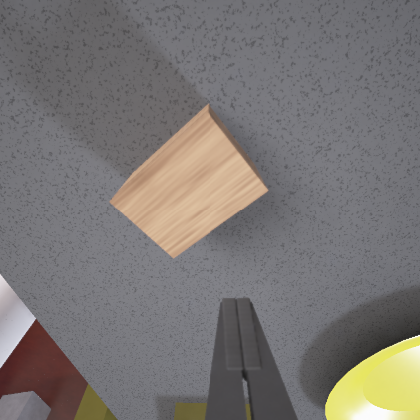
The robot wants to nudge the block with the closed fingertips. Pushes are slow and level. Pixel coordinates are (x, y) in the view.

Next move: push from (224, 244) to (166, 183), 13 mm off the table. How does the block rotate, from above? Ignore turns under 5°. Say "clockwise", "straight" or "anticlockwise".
clockwise
